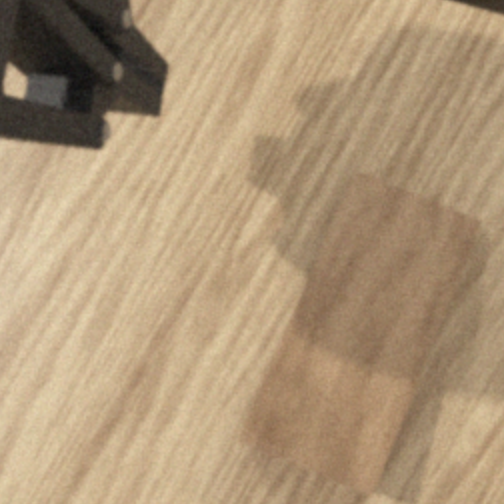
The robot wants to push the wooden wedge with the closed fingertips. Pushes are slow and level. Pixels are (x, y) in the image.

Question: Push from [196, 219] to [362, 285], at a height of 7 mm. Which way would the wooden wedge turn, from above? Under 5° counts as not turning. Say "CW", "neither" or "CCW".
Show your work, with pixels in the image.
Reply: In the image, it goes mostly right.
The center of mass is at [349, 363].
The push's line passes above the center of mass.
Pushing right, above the center of mass, turns it clockwise.
Answer: CW
